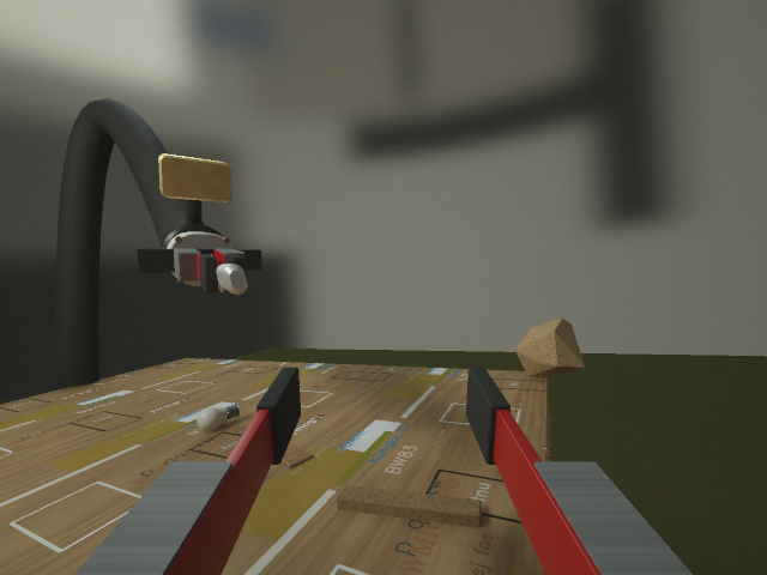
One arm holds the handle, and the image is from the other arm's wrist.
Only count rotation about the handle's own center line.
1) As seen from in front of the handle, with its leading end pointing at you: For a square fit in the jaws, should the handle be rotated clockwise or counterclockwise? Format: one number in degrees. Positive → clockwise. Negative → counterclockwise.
13.2
